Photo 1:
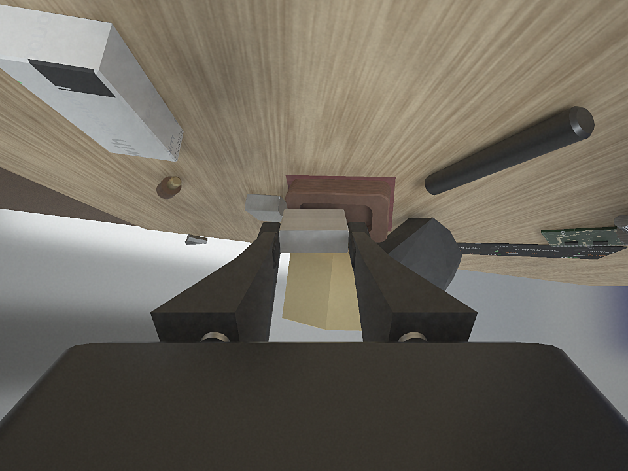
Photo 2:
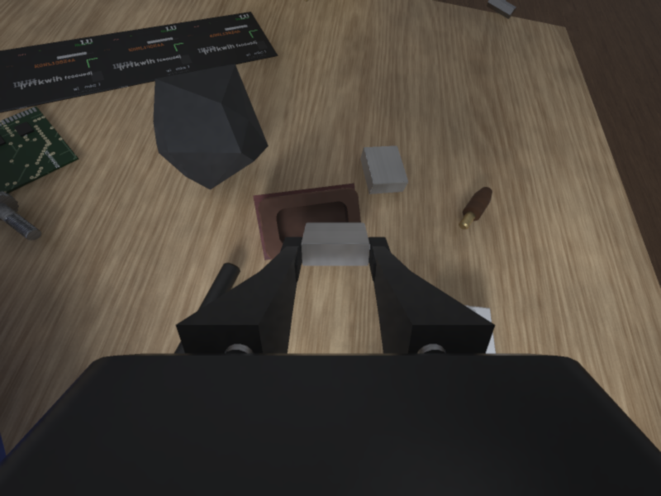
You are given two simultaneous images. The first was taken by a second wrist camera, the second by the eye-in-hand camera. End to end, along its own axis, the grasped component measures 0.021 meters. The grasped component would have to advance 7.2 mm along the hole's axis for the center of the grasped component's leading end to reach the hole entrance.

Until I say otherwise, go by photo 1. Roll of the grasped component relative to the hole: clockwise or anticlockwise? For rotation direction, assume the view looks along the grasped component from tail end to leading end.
clockwise
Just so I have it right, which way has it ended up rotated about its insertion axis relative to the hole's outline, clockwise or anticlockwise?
Clockwise
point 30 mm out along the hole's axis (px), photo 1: (323, 266)
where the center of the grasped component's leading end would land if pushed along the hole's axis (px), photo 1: (317, 209)
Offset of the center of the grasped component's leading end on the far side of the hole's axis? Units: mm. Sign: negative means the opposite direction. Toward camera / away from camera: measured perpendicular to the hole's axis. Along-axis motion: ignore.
-2
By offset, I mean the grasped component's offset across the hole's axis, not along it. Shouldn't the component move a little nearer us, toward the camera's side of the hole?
No
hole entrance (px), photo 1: (335, 218)
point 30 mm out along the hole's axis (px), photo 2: (325, 231)
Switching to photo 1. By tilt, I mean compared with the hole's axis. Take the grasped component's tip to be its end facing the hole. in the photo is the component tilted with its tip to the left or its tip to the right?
left
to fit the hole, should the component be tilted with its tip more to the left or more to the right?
right
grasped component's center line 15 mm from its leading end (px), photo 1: (313, 234)
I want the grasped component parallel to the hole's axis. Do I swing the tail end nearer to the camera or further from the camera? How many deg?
19.2 deg further
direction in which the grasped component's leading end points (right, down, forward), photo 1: [0.00, -0.47, 0.88]
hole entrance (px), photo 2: (313, 223)
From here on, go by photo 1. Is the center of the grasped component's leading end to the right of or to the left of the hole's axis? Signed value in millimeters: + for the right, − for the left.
-10
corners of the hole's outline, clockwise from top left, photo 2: (274, 209), (346, 200), (350, 236), (280, 247)
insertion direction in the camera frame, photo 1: [0.22, -0.69, 0.69]
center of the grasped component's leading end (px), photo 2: (335, 233)
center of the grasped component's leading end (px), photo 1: (313, 219)
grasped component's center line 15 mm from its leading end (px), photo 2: (335, 247)
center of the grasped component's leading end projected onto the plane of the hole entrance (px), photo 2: (332, 231)
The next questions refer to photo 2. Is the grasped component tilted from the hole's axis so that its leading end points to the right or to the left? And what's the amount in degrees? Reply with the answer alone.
12.1 deg right
